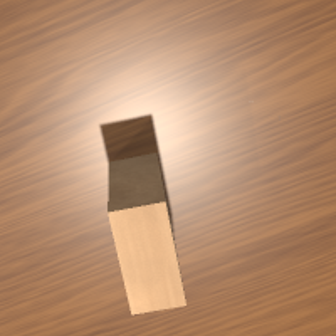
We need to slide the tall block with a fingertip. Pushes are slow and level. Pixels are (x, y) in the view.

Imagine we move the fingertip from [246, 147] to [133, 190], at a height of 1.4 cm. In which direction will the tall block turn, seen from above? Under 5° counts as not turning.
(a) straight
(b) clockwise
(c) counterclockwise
c
